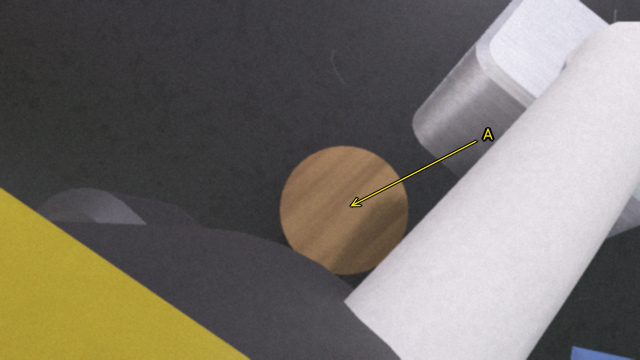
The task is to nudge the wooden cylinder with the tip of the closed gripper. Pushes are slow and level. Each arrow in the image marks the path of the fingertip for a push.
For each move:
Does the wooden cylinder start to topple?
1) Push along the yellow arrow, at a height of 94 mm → Yes.
